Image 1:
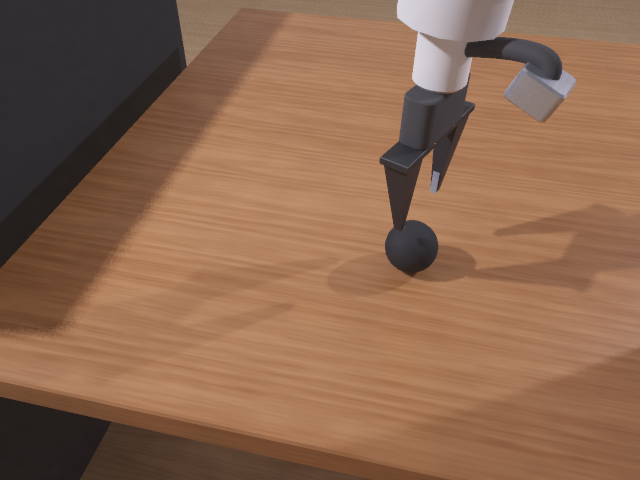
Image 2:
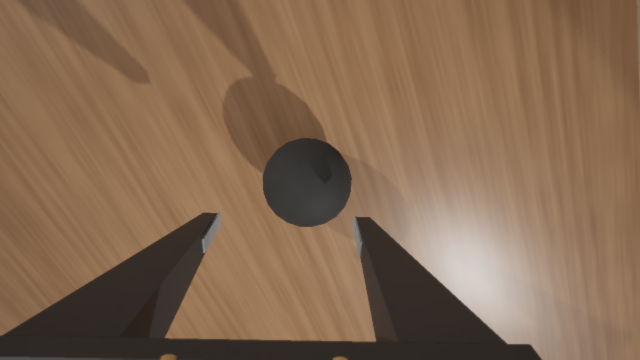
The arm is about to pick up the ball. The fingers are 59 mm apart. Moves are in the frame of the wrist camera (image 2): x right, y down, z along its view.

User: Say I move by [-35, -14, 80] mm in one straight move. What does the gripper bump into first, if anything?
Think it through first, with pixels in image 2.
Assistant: Path of the gripper's tip: [287, 220] to [248, 185]
Height above the table: 62 mm to -18 mm
After 21 mm, a finger hits the ball at [334, 205].
Answer: The ball
